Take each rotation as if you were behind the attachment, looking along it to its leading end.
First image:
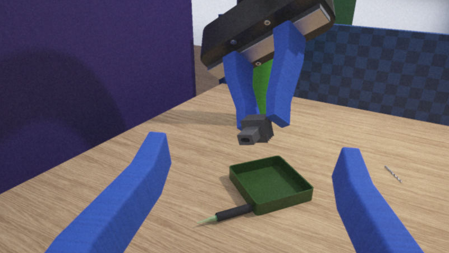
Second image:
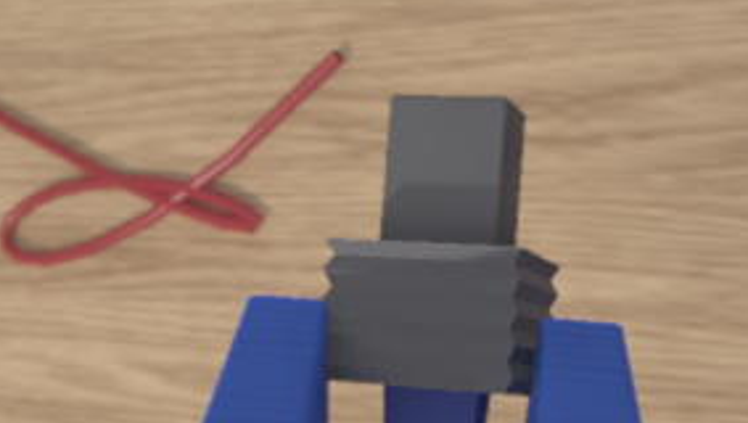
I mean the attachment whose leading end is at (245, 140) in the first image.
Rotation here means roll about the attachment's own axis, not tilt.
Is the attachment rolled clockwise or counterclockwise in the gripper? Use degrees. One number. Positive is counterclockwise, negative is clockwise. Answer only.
16
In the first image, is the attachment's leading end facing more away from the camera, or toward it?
Toward
